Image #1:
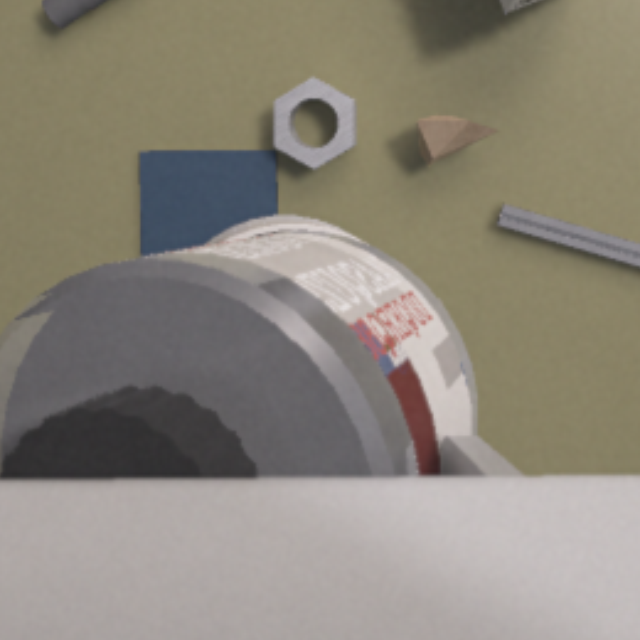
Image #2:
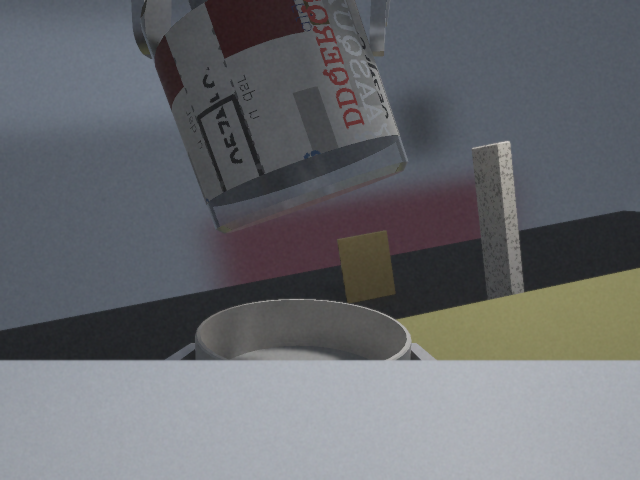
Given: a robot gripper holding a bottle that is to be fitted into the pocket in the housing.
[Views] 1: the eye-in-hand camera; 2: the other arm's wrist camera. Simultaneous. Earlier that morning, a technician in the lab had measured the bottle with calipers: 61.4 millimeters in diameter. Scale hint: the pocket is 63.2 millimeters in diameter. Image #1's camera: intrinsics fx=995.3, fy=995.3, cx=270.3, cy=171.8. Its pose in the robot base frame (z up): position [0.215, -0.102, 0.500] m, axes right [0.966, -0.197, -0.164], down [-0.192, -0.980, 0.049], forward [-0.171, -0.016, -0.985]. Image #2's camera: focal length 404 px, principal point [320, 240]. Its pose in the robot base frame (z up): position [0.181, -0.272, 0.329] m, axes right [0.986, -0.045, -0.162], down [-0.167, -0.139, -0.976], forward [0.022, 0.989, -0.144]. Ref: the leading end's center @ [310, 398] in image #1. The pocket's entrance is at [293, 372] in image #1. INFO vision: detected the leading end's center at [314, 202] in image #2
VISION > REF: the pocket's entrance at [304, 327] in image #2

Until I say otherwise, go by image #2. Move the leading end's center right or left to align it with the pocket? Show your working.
Leading end at [314, 202], pocket at [304, 327]
Gap along the axis ≈ 39.1 mm
Pushed straight in, it lands at [309, 324]
Its miss has a component of 5.1 px right
Scale that way ≈ 3.14 px/mm
Offset = 5.1 / 3.14 = 1.6 mm
=> left
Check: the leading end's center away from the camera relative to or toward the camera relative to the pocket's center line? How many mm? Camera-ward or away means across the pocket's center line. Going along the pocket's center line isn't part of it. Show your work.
Leading end at [314, 202], pocket at [304, 327]
Gap along the axis ≈ 39.1 mm
Pushed straight in, it lands at [309, 324]
Its miss has a component of 3.1 px away from the camera
Scale that way ≈ 1.06 px/mm
Offset = 3.1 / 1.06 = 2.9 mm
=> away, 2.9 mm
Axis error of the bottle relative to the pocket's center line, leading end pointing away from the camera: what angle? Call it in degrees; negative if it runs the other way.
-4
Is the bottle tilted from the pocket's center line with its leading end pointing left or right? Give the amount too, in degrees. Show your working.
Leading end at [314, 202]
50 mm back along its center line: [258, 46]
If it were straight, that would be at [320, 32]
The difference has a component of 61.4 px left
At about 3.36 px/mm, that's 61.4 / 3.36 = 18.3 mm
Its rear end leans asin(18.3 / 50) = 21° that way, so its leading end points right
=> right, 21 degrees
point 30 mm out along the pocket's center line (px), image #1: [301, 403]
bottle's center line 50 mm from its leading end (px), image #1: [196, 478]
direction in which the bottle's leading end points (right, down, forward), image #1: [0.34, 0.00, 0.94]
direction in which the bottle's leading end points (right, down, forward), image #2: [0.33, 0.94, 0.07]
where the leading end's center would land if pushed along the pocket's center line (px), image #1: [298, 358]
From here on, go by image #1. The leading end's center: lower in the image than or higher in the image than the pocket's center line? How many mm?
higher, 3.1 mm
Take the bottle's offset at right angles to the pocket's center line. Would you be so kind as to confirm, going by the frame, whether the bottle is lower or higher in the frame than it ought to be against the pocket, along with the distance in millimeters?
Higher, 3.1 mm
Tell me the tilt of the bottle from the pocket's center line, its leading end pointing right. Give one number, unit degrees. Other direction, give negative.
22
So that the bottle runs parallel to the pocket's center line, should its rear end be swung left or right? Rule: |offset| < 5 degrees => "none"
right
